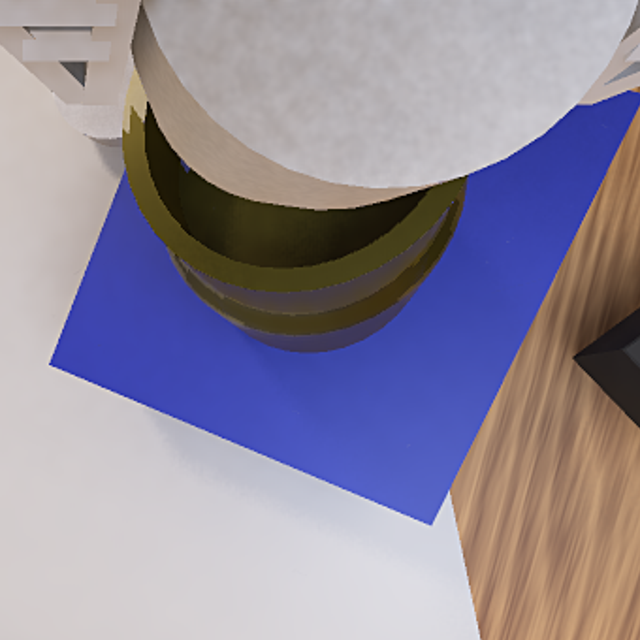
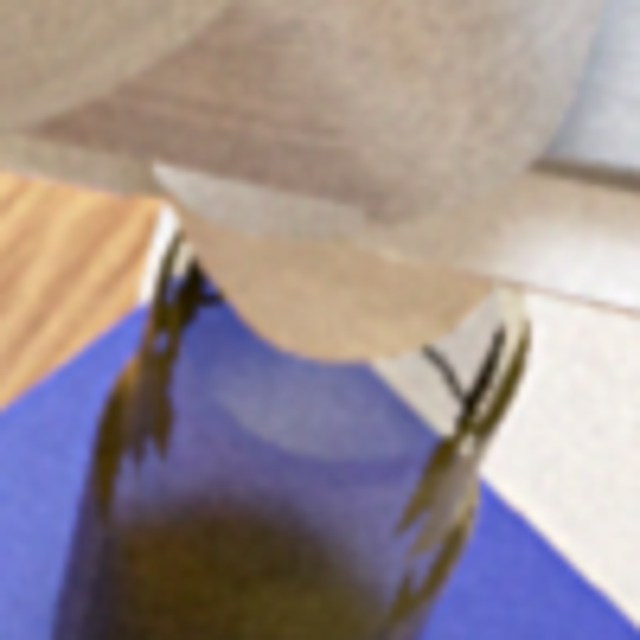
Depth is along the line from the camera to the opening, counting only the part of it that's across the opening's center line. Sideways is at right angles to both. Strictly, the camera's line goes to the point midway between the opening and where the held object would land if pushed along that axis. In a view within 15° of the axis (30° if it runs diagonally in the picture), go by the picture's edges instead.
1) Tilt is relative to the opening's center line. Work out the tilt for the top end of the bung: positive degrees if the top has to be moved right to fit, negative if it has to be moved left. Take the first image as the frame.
-19°
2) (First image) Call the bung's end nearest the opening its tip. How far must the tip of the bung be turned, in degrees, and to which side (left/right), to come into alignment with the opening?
19 degrees, right
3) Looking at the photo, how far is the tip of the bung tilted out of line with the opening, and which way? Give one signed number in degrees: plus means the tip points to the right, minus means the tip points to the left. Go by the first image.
-19°
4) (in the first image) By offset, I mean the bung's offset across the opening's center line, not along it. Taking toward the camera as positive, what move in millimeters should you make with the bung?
1.0 mm
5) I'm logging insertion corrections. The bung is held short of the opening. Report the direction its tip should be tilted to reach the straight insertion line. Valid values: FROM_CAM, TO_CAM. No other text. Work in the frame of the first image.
TO_CAM
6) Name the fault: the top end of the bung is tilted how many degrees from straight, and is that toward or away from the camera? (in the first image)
4 degrees toward the camera
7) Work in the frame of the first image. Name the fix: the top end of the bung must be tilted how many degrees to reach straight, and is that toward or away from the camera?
4 degrees away from the camera
